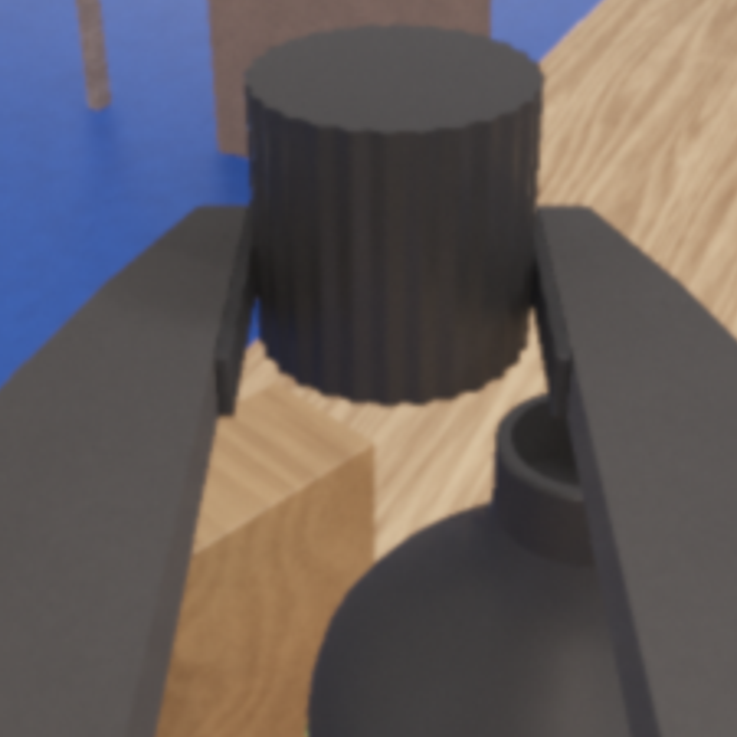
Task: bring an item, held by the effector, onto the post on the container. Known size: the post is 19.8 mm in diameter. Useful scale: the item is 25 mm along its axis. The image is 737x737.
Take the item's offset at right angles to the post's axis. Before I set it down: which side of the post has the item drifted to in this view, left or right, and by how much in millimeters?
Left, 19.6 millimeters
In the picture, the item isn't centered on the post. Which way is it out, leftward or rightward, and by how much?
Leftward, 19.6 mm
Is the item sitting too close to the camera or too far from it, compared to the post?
Too close
